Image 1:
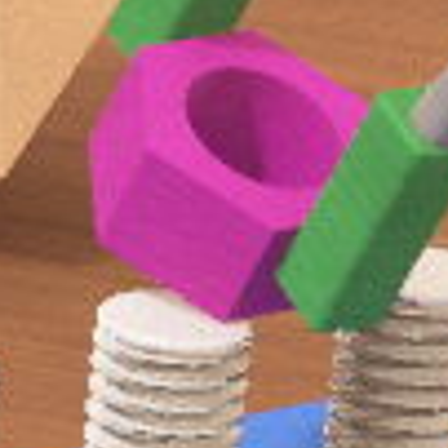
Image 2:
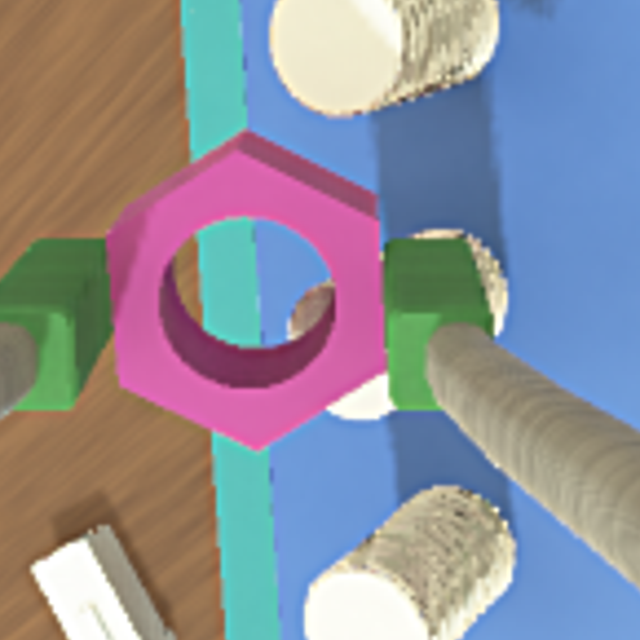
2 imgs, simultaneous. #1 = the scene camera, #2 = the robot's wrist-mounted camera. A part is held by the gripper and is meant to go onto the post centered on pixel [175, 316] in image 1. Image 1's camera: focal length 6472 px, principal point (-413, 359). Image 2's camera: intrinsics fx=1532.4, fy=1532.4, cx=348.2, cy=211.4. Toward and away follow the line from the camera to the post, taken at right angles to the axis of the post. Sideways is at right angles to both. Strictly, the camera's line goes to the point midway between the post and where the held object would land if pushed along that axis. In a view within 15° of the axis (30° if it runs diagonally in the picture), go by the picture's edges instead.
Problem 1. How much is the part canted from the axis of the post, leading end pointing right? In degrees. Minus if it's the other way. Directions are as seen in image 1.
-18

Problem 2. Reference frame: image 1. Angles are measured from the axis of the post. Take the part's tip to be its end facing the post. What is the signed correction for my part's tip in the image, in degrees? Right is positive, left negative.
18°

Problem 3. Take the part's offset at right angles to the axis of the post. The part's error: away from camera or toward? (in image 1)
Away from the camera.

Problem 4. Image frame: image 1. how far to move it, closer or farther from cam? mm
closer, 11.9 mm

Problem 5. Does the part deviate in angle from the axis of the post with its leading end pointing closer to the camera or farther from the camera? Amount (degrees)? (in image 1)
Farther, 21°
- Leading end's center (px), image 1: (211, 222)
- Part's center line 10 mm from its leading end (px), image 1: (249, 153)
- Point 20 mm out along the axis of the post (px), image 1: (196, 124)
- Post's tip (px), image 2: (348, 350)
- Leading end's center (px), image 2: (255, 269)
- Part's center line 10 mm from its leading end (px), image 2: (249, 294)
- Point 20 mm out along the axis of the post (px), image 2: (251, 409)
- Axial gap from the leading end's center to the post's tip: 6.0 mm
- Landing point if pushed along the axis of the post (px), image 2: (284, 256)
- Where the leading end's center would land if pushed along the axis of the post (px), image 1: (204, 278)

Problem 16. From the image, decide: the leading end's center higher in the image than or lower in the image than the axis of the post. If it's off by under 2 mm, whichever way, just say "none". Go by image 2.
Higher

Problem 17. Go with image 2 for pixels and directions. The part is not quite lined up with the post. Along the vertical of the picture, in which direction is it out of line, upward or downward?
Upward
